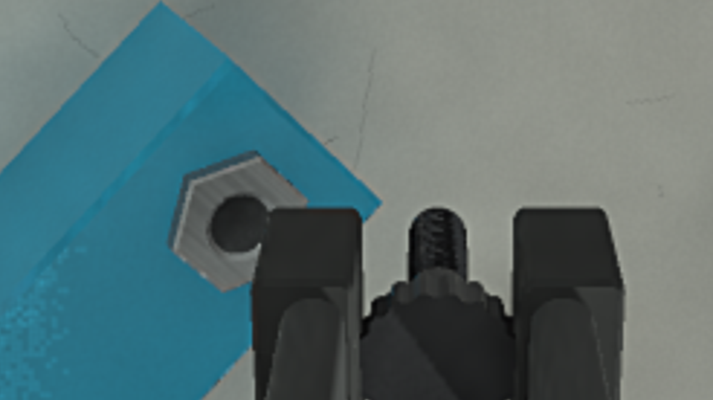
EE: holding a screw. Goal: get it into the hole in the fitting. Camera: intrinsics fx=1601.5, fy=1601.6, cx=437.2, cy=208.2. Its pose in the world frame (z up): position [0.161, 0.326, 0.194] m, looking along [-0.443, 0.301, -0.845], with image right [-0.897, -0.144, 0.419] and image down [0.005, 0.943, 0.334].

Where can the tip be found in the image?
(437, 232)
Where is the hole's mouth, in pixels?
(242, 226)
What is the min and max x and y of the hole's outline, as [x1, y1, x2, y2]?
[212, 196, 272, 256]
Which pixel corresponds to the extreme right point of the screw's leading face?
(466, 232)
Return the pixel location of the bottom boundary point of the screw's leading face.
(437, 258)
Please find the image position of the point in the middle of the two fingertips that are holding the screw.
(437, 321)
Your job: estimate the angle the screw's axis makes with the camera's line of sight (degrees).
24 deg
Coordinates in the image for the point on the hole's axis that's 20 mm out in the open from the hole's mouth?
(303, 293)
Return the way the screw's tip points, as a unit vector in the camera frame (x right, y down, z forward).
[0.00, -0.39, 0.92]
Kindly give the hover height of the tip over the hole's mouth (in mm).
25.3 mm
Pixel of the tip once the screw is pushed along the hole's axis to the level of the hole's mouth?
(345, 156)
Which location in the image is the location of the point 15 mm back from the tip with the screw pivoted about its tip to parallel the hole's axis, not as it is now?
(504, 287)
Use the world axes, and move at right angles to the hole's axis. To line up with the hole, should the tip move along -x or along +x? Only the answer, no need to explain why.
+x
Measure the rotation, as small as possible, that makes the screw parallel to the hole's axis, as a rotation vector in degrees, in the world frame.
[6, -24, 0]
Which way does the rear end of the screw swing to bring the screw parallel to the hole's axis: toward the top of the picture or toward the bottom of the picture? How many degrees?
up, 2 deg
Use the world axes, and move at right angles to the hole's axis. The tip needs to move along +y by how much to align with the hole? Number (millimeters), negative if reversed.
8.5
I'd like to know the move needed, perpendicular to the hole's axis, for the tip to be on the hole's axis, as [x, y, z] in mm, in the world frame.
[11.6, 8.5, 0.0]
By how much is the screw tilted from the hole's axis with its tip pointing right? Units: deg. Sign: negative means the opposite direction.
25
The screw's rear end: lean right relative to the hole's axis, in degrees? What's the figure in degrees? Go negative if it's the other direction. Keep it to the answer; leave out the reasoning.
-25
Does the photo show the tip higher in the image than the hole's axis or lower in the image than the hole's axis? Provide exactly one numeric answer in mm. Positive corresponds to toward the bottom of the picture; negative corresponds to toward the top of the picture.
-6.6
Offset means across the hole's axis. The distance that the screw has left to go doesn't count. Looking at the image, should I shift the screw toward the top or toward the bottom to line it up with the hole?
Shift it toward the bottom of the image.
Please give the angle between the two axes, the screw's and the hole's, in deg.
25 deg
